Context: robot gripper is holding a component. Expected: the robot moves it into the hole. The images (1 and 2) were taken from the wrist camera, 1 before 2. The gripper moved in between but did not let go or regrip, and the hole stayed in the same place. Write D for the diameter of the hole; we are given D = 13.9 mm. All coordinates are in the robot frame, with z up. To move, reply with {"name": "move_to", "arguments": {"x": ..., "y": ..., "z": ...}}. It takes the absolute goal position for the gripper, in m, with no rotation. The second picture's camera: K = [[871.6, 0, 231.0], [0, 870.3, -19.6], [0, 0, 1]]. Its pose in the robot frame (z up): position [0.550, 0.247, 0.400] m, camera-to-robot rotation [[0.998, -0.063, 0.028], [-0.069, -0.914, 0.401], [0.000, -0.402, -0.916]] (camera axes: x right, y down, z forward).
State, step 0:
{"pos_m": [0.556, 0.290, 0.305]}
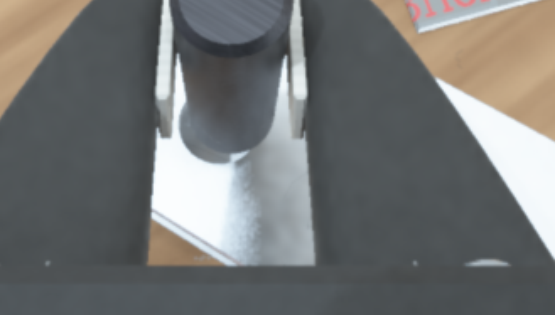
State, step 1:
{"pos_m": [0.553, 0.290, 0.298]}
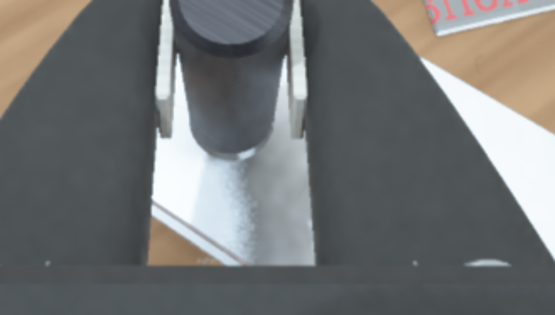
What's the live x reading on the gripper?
0.553
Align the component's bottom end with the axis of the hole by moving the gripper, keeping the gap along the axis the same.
{"name": "move_to", "arguments": {"x": 0.553, "y": 0.290, "z": 0.298}}
